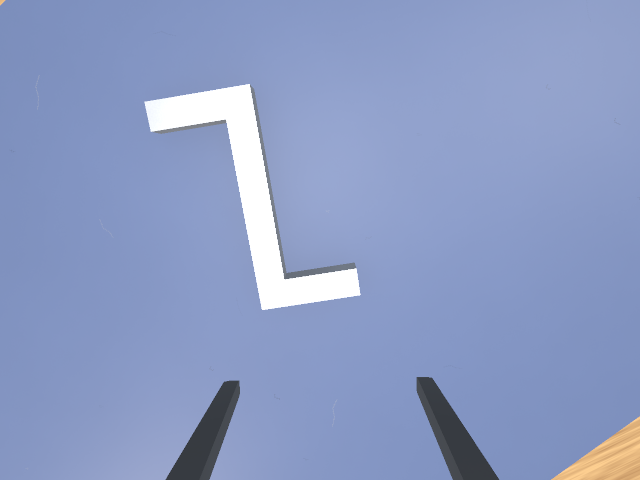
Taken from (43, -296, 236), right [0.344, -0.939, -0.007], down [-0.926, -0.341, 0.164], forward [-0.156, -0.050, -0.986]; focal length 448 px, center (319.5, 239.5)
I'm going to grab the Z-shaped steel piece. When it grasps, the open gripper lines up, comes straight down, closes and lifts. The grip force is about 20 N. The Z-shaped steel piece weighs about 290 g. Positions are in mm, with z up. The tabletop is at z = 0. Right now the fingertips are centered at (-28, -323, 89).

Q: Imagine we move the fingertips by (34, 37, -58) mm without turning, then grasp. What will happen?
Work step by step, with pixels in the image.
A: Open fingertips: (210, 235) and (344, 232)
Their height above the table: 31 mm
Way in: clear.
Between the pads: nothing. They close 17 mm short of it.
Answer: The fingers miss it, and close on air.

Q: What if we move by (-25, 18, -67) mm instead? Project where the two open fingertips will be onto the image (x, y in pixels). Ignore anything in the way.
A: (215, 353) and (337, 351)

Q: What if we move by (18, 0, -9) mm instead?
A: (259, 331) and (430, 327)

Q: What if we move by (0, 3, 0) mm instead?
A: (230, 383) and (407, 380)

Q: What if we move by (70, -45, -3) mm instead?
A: (433, 246) and (617, 242)

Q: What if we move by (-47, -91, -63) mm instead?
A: (401, 463) and (521, 461)

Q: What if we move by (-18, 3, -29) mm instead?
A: (231, 386) and (378, 384)

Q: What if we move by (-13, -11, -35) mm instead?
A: (267, 381) and (410, 379)

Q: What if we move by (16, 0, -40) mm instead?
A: (268, 309) and (411, 306)
